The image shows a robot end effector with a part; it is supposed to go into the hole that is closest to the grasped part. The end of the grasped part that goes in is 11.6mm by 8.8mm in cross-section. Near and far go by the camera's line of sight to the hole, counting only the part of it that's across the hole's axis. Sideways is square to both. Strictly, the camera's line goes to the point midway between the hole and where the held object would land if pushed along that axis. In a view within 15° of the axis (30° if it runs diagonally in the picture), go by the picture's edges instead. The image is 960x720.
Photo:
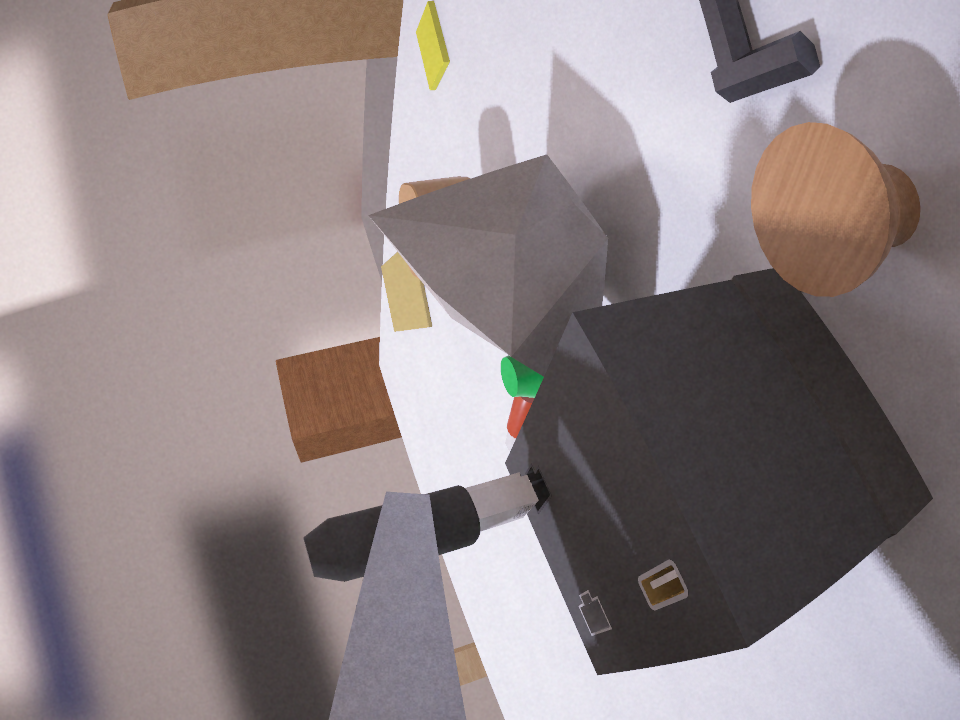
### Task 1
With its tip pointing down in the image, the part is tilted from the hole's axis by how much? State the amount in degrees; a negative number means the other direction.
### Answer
0.8
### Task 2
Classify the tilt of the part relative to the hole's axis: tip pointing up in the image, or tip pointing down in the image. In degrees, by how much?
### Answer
down, 0.8 degrees
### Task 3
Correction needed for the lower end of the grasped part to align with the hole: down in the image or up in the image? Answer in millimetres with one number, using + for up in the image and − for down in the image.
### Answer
0.4
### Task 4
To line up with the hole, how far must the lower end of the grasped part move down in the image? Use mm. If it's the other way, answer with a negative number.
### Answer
-0.4
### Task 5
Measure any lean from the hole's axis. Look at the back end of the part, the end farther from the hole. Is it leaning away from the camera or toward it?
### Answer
Toward it
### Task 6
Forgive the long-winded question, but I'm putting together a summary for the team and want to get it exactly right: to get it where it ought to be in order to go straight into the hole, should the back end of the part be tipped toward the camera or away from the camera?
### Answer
Away
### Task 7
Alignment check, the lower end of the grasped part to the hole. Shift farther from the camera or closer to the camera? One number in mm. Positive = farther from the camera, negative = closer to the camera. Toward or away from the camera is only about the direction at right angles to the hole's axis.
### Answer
0.6
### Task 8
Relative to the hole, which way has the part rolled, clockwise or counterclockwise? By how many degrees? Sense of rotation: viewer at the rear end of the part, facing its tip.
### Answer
0.0 degrees
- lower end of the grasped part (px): (525, 496)
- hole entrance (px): (538, 490)
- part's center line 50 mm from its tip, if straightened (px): (315, 558)
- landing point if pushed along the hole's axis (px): (539, 492)
